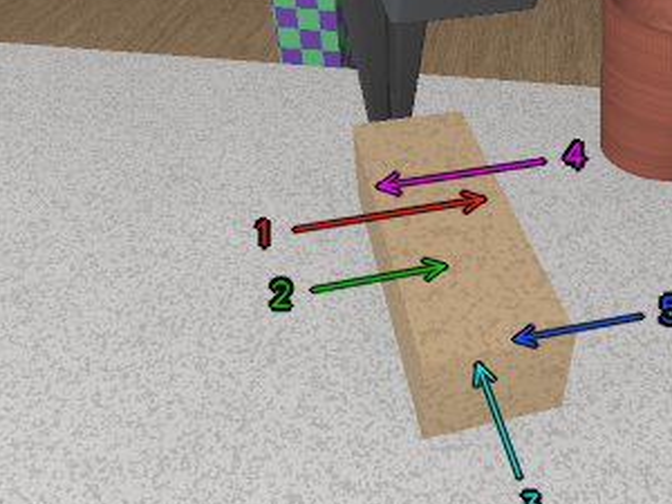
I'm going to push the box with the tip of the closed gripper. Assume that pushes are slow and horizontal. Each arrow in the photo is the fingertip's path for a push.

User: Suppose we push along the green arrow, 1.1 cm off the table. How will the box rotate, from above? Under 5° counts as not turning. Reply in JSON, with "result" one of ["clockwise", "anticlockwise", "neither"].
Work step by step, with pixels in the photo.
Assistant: The push goes from (312, 290) to (443, 266).
In the photo, it goes mostly right.
The center of mass is at (444, 249). Projected to the push's height, it's at (444, 266).
The push's line passes through the center of mass.
Pushing right, through the center of mass, slides it with almost no turn.
Answer: {"result": "neither"}
